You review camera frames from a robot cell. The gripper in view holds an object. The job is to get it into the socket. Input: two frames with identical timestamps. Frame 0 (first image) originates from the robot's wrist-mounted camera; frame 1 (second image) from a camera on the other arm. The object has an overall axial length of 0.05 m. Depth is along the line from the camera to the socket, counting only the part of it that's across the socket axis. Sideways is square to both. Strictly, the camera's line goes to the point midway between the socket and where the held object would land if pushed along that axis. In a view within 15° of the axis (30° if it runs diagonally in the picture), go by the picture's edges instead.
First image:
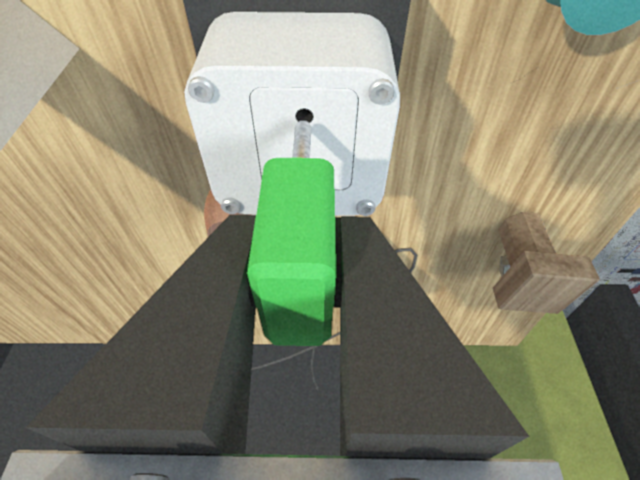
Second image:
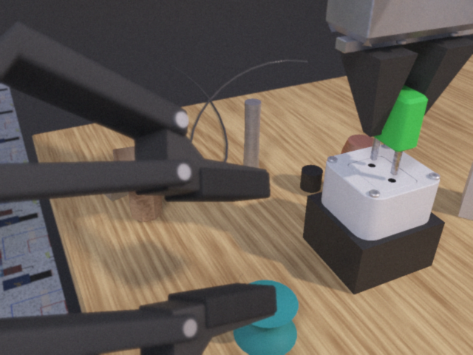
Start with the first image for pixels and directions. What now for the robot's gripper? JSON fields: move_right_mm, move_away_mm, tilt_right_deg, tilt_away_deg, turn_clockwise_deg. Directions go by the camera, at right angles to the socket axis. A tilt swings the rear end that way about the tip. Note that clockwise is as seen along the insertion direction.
{"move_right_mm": 0.1, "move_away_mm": 0.1, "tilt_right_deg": 0, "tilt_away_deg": 0, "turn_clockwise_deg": 0}
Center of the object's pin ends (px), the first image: (304, 155)
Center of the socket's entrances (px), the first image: (305, 145)
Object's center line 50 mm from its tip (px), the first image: (294, 314)
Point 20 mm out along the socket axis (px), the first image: (302, 194)
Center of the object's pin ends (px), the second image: (383, 166)
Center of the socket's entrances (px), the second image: (381, 172)
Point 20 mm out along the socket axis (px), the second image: (387, 144)
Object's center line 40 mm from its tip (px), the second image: (395, 105)
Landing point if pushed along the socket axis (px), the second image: (382, 172)
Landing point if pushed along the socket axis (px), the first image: (304, 144)
